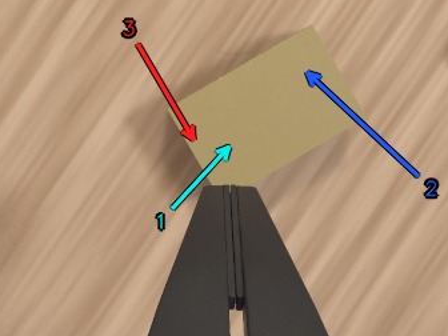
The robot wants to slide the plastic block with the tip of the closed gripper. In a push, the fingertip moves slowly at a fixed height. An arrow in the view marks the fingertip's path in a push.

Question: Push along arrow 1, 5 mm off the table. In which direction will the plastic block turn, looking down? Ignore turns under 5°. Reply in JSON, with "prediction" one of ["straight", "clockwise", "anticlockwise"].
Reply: {"prediction": "straight"}
